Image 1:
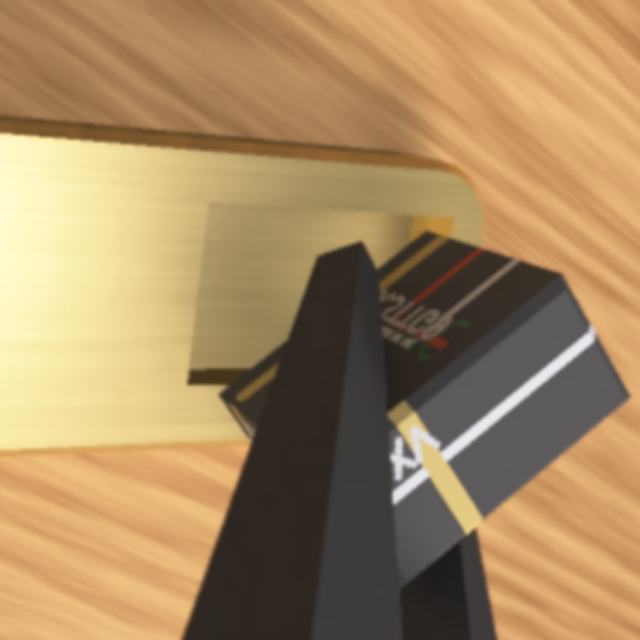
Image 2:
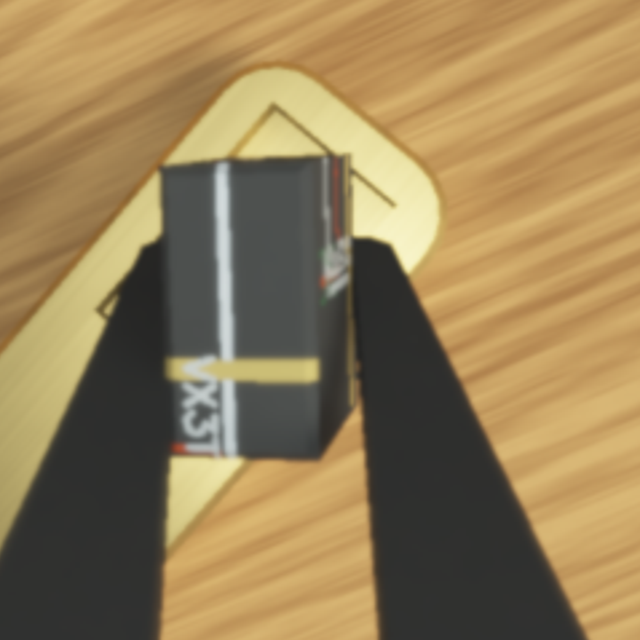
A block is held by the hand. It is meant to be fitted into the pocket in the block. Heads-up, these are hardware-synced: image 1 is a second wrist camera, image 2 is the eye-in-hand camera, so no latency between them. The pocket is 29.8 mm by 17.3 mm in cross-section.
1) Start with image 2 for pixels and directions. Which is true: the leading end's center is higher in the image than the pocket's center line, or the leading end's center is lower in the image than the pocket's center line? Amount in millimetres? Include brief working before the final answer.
Leading end at (291, 279), pocket at (243, 258)
Gap along the axis ≈ 3.8 mm
Pushed straight in, it lands at (292, 281)
Its miss has a component of 23.4 px down in the image
Scale that way ≈ 9.35 px/mm
Offset = 23.4 / 9.35 = 2.5 mm
Answer: Lower, 2.5 mm
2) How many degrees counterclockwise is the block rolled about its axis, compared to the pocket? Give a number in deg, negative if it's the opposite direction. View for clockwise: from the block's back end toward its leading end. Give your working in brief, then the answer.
Across its leading end, its midline runs from (287, 163) to (294, 394)
Matched to the pocket, that would run from (366, 190) to (219, 364)
So it's rolled about 41° counterclockwise
Answer: 41
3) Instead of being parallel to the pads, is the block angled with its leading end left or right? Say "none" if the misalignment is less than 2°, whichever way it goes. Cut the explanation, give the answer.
Right
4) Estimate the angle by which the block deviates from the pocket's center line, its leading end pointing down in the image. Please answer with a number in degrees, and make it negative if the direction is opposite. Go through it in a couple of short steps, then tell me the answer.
Leading end at (291, 279)
20 mm back along its center line: (250, 305)
If it were straight, that would be at (283, 270)
The difference has a component of 34.5 px down in the image
At about 11.16 px/mm, that's 34.5 / 11.16 = 3.1 mm
Its back end leans asin(3.1 / 20) = 9° that way, so its leading end points up in the image
Answer: -9
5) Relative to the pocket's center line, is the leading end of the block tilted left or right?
Right
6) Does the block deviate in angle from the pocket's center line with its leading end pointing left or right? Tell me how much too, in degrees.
Right, 8°
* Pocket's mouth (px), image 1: (326, 298)
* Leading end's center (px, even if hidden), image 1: (353, 362)
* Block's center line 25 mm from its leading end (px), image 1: (479, 432)
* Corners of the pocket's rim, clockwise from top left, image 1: (208, 202), (454, 217), (428, 381), (186, 386)
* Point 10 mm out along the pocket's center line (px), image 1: (388, 320)
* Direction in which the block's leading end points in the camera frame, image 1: [-0.34, -0.23, 0.91]
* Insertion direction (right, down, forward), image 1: [-0.53, -0.24, 0.81]
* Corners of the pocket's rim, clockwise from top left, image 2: (273, 100), (398, 204), (213, 416), (93, 310)
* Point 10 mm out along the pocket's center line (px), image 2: (236, 252)
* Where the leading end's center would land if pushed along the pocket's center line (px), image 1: (331, 353)
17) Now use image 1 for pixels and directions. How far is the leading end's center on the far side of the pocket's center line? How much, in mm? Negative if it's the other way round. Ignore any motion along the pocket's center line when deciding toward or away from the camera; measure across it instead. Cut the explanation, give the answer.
3.0
